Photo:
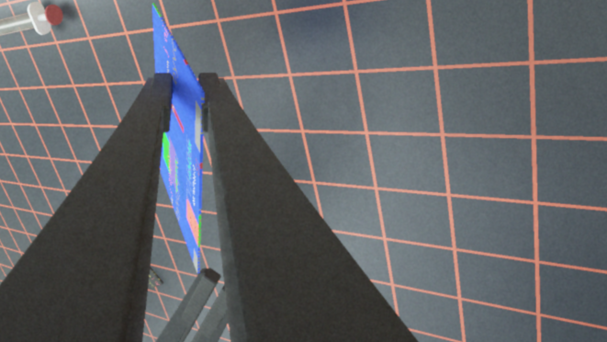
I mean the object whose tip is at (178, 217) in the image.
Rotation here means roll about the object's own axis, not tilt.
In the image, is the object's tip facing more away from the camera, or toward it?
away
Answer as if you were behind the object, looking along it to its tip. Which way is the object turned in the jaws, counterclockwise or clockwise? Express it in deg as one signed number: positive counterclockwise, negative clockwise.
+17
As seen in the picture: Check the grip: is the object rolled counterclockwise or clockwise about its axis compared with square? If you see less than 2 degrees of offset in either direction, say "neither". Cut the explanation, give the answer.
counterclockwise
